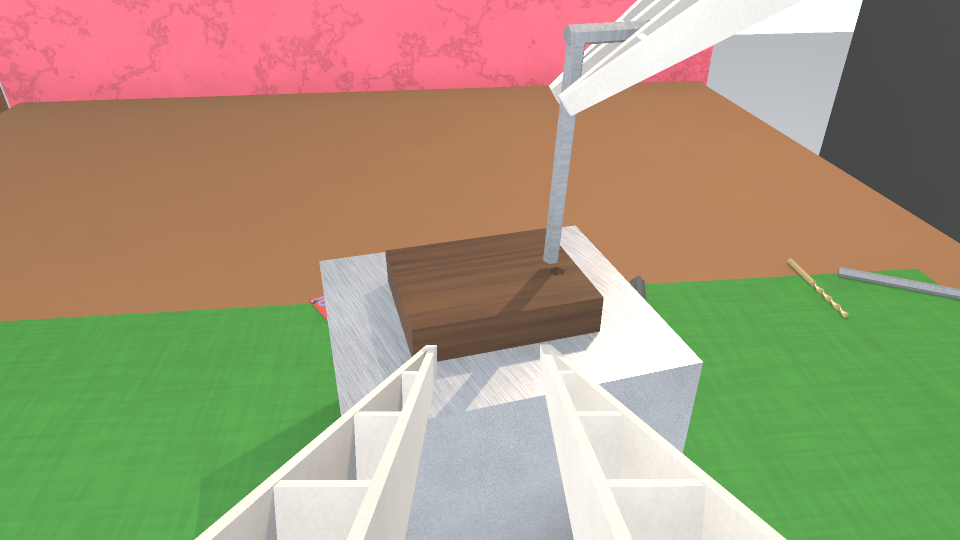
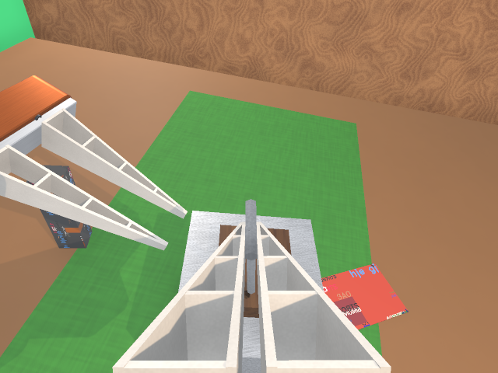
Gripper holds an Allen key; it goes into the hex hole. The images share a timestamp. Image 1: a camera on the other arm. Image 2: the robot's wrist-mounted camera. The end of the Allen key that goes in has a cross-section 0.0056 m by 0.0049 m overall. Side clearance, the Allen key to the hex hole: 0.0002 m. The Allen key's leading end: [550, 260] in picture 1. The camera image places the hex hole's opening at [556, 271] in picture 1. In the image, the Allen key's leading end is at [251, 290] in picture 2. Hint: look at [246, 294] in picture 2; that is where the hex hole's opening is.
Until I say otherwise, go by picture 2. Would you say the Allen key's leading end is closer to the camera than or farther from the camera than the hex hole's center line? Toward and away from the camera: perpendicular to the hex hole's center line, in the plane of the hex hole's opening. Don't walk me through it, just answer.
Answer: farther
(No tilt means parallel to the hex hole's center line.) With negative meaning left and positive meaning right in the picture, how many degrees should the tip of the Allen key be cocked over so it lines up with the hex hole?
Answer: -7°
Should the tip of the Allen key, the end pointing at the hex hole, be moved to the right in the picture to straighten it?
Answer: No
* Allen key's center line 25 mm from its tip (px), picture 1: [557, 197]
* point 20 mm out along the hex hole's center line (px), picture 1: [560, 218]
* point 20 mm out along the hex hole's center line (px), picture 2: [249, 277]
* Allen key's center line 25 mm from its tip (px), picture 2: [251, 268]
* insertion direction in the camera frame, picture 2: [-0.11, 0.72, 0.69]
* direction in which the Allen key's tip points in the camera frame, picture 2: [0.01, 0.72, 0.69]
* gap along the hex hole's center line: 3.1 mm
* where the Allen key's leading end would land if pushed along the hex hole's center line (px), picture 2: [250, 292]
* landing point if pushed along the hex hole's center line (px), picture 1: [550, 267]
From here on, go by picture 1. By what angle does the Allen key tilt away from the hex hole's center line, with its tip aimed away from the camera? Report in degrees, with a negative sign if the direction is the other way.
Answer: +6
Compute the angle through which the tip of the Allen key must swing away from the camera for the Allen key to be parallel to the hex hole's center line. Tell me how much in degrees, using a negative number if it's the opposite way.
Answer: -6
